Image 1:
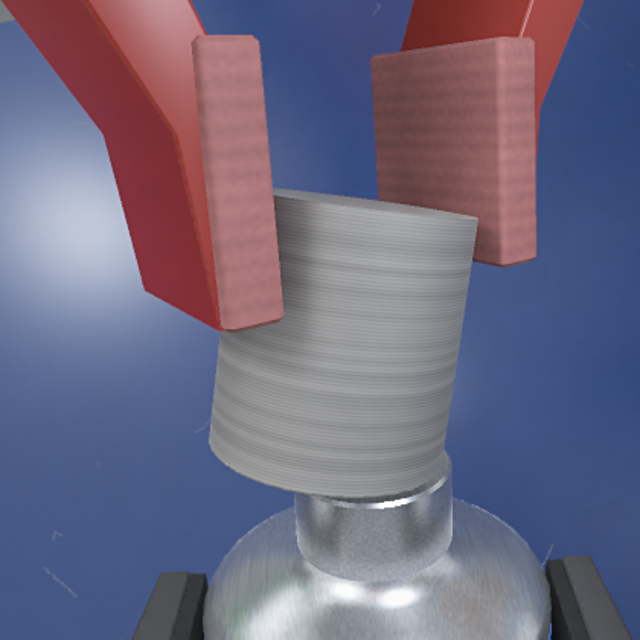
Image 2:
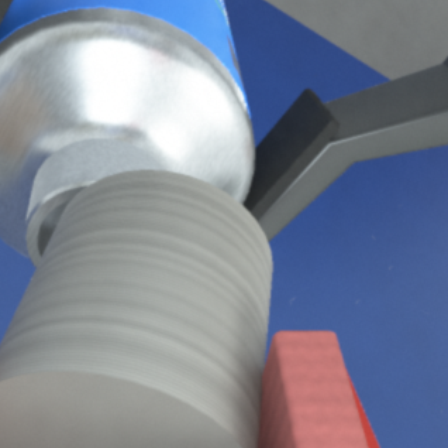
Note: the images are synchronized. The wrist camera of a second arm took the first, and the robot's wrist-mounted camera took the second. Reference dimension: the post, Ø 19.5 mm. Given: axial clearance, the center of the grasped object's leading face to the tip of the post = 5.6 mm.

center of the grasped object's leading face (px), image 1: [326, 446]
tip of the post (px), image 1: [372, 461]
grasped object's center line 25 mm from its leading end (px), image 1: [355, 225]
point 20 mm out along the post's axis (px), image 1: [365, 305]
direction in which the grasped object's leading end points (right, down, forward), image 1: [-0.13, 0.98, 0.13]
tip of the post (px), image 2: [100, 246]
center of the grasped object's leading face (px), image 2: [161, 262]
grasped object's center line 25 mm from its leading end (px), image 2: [113, 441]
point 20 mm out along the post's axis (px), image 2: [91, 371]
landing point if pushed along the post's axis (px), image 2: [161, 232]
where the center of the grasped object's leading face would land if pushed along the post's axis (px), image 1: [329, 491]

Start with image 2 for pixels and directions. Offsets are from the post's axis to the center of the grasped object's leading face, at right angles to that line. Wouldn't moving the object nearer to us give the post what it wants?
No

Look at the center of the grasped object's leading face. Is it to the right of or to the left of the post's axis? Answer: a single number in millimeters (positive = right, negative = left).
+7.6

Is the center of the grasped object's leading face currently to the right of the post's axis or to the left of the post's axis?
right

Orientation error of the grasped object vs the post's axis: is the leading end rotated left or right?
right

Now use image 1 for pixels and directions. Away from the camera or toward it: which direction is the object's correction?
Away from the camera.

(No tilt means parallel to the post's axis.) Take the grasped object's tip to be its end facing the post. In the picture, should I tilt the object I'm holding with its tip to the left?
No
